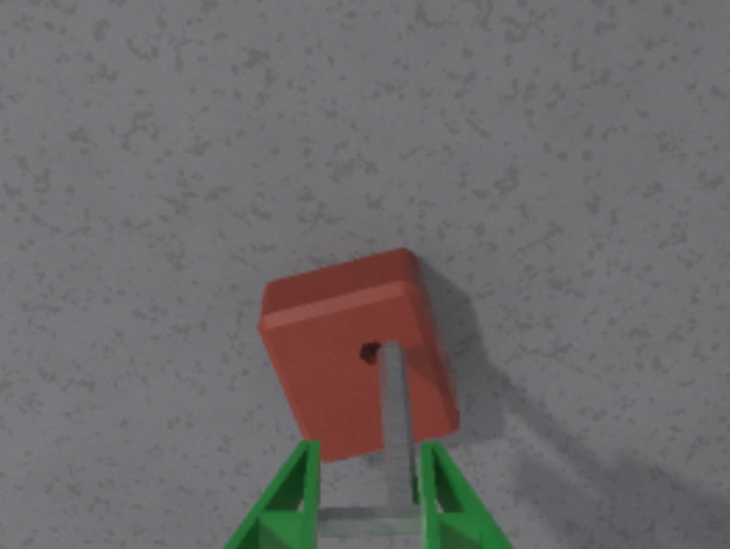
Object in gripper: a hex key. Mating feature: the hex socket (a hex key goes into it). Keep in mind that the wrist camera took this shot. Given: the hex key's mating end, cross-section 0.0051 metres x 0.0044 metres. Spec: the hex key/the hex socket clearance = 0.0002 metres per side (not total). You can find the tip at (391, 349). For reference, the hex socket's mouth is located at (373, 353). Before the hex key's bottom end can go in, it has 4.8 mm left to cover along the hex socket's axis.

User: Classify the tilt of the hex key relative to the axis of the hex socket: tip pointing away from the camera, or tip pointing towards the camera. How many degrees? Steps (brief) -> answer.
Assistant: If it were straight, the hex key would be seen about 33° from end-on
It's seen about 43° from end-on
Its rear end leans 43 - 33 = 10° away from the camera, so its tip points towards the camera
Answer: Towards, 10°
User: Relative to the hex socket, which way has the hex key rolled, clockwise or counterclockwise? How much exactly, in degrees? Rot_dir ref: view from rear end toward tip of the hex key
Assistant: Hard to tell from this view: probably between 42° clockwise and 13° clockwise. A closer look or another angle would help.
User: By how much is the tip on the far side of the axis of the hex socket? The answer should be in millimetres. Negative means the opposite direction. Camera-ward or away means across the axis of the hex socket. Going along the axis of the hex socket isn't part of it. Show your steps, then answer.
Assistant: Tip at (391, 349), hex socket at (373, 353)
Gap along the axis ≈ 4.8 mm
Pushed straight in, it lands at (390, 335)
Its miss has a component of 18.1 px towards the camera
Scale that way ≈ 4.51 px/mm
Offset = 18.1 / 4.51 = 4.0 mm
Answer: -4.0
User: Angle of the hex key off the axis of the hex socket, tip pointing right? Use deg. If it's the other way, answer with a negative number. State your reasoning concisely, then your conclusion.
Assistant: Tip at (391, 349)
30 mm back along its center line: (401, 474)
If it were straight, that would be at (392, 451)
The difference has a component of 9.8 px right
At about 6.11 px/mm, that's 9.8 / 6.11 = 1.6 mm
Its rear end leans asin(1.6 / 30) = 3° that way, so its tip points left
Answer: -3
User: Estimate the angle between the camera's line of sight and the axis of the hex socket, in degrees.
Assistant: 33°
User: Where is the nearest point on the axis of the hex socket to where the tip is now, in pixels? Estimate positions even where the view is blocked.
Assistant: (373, 367)
